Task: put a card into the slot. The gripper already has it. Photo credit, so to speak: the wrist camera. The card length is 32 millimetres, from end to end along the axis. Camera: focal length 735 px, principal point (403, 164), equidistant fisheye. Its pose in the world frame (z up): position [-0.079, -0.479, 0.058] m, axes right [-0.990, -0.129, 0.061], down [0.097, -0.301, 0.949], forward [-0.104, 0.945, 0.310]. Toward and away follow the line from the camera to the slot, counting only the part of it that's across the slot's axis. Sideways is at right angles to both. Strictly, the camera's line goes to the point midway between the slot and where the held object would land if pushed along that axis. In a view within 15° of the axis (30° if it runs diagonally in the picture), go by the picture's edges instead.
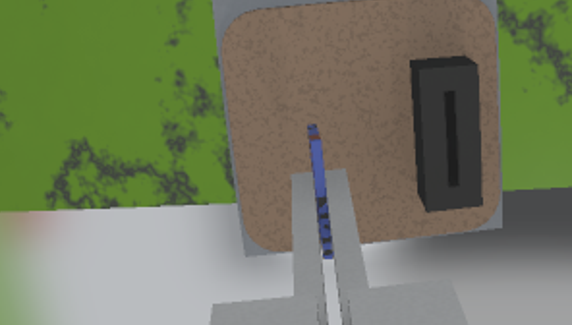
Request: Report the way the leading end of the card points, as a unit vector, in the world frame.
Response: [0.03, 0.99, 0.15]
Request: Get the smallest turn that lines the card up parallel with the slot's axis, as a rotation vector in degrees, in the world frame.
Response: [-8, 0, 1]
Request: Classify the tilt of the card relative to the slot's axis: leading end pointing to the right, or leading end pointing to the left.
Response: Left
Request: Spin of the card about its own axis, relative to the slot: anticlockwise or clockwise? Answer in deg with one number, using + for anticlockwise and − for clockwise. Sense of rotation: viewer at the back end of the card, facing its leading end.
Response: 0
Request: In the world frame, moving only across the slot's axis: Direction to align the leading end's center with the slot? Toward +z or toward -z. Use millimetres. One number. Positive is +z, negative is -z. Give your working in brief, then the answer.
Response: Move to the right ≈ 33.3 mm, along [-0.95, 0.02, -0.31]
Move away from the viewer ≈ 6.4 mm, along [-0.31, 0.01, 0.95]
z: 33.3 × -0.31 + 6.4 × 0.95 = -4.2 mm
Answer: -4.2
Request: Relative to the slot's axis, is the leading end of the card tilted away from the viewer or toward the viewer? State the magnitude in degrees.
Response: 8 degrees away
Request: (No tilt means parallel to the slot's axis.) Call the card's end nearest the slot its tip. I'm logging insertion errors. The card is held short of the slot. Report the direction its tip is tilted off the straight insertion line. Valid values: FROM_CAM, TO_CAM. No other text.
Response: FROM_CAM
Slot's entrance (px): (452, 140)
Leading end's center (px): (316, 173)
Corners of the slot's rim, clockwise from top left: (445, 92), (454, 91), (458, 186), (449, 187)
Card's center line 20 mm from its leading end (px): (319, 189)
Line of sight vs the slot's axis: 20 degrees
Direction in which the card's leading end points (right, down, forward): [-0.15, -0.15, 0.98]
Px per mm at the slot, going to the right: 4.1
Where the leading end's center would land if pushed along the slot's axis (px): (316, 171)
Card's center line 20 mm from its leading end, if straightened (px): (320, 203)
